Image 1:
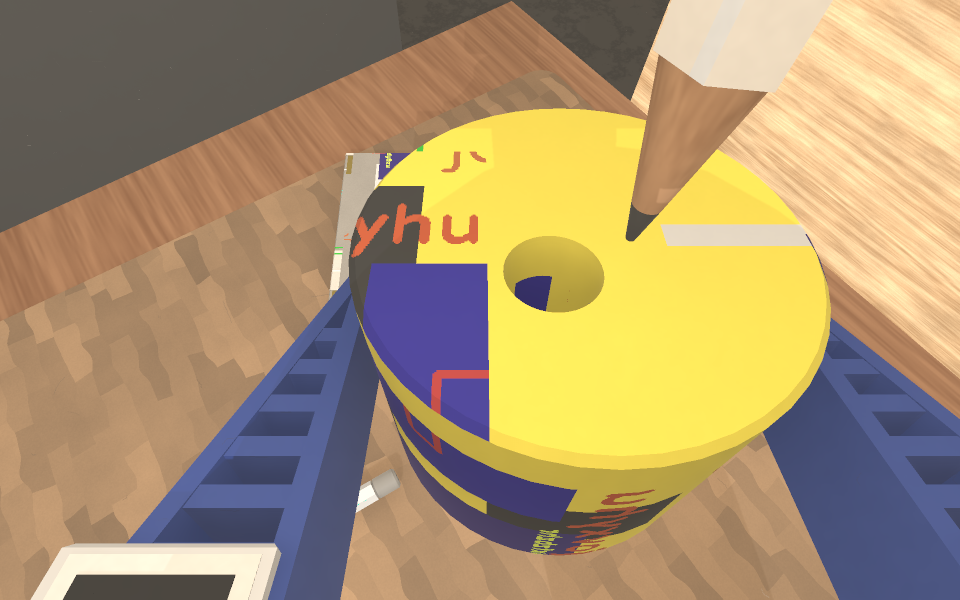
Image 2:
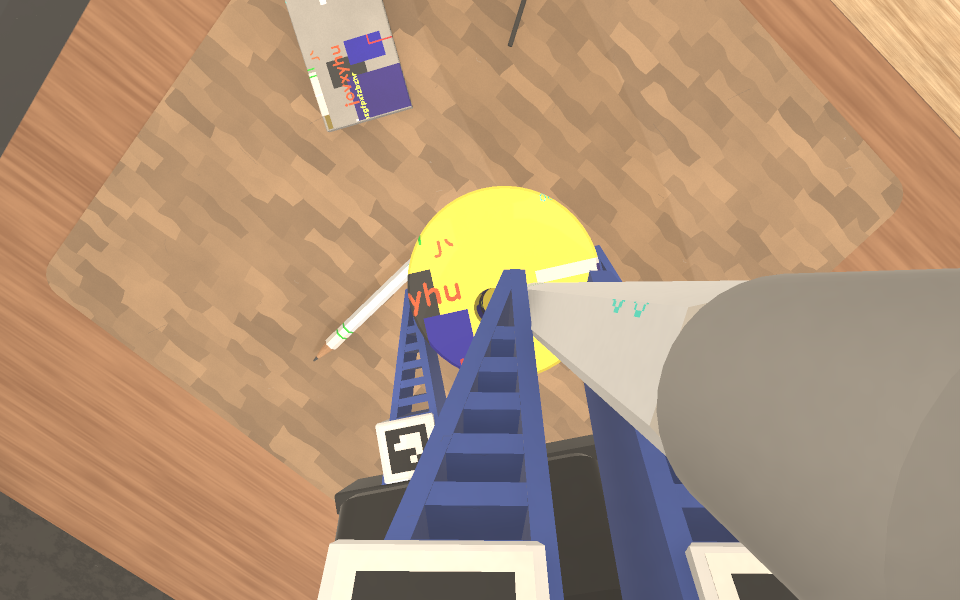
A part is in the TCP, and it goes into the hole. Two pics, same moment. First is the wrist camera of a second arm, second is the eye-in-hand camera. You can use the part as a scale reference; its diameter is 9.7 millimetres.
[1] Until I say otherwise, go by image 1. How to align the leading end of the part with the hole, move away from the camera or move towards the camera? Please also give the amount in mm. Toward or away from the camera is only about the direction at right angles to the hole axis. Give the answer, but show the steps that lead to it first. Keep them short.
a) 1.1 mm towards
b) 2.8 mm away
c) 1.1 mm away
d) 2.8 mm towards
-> Leading end at [630, 238], hole at [553, 271]
Gap along the axis ≈ 4.5 mm
Pushed straight in, it lands at [619, 267]
Its miss has a component of 19.8 px away from the camera
Scale that way ≈ 6.95 px/mm
Offset = 19.8 / 6.95 = 2.8 mm
Answer: d

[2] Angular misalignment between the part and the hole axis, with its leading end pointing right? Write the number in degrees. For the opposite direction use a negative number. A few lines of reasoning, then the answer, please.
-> Leading end at [630, 238]
10 mm back along its center line: [671, 154]
If it were straight, that would be at [659, 153]
The difference has a component of 11.7 px right
At about 12.48 px/mm, that's 11.7 / 12.48 = 0.9 mm
Its back end leans asin(0.9 / 10) = 5° that way, so its leading end points left
Answer: -5
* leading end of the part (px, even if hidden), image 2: [518, 300]
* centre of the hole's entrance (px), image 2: [493, 307]
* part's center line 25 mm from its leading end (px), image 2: [529, 304]
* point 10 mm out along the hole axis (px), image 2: [491, 310]
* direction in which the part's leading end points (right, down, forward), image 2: [-0.01, -0.03, 1.00]
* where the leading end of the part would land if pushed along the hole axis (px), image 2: [519, 299]
